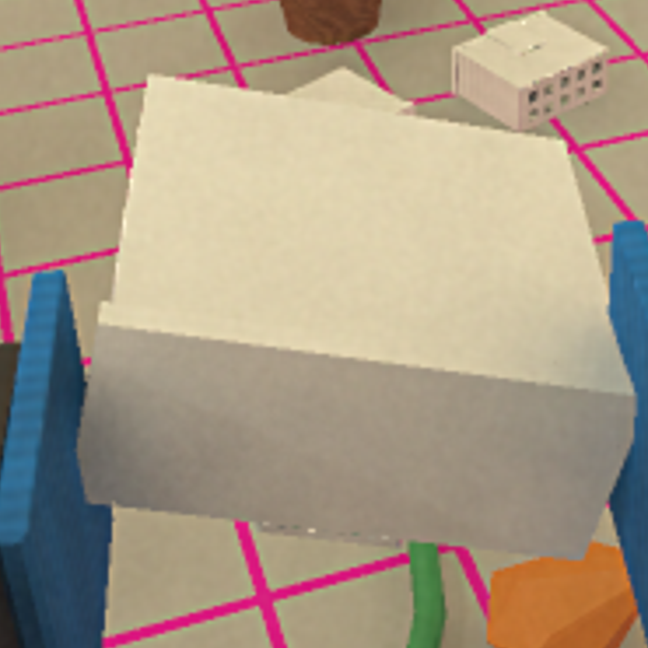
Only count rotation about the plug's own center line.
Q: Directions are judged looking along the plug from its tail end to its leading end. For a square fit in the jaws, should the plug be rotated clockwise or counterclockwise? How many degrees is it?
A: counterclockwise, 15°
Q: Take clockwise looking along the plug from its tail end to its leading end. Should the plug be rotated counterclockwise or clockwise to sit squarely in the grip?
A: counterclockwise
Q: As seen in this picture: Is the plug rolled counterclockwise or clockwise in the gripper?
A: clockwise
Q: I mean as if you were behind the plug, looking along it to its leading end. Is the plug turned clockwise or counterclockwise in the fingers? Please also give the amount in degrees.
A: clockwise, 15°
